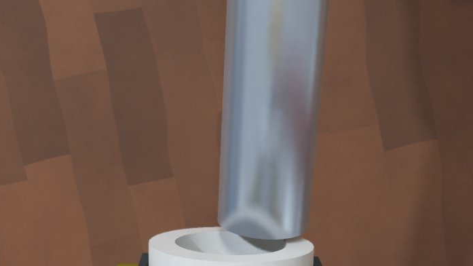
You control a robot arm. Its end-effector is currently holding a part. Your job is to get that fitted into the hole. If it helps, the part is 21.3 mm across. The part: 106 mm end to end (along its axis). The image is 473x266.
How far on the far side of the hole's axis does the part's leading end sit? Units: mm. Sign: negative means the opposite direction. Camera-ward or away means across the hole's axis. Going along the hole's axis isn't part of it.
+7.9
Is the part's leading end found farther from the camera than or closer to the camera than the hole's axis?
farther
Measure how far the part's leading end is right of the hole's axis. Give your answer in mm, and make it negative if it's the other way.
+7.3
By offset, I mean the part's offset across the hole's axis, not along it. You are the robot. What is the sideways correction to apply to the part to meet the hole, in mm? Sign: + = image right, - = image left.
-7.3 mm
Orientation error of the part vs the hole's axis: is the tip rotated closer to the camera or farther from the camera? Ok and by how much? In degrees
10.7 degrees farther
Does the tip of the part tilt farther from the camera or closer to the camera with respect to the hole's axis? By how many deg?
10.7 degrees farther
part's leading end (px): x=262, y=222
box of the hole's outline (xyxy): [174, 231, 286, 255]
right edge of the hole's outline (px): x=286, y=243
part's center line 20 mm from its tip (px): x=268, y=138
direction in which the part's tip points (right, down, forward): [-0.03, 0.97, 0.26]
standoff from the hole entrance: 3.4 mm
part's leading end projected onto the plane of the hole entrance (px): x=262, y=236
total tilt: 10.9 degrees
